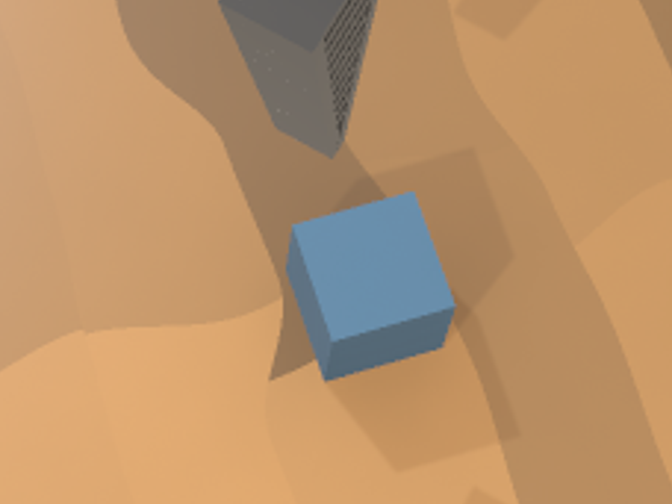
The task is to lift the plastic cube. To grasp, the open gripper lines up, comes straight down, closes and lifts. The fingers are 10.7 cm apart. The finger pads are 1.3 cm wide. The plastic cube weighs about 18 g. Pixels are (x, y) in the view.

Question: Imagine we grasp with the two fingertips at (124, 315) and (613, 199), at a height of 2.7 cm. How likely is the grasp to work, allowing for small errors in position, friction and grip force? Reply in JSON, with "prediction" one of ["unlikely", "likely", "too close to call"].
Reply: {"prediction": "too close to call"}
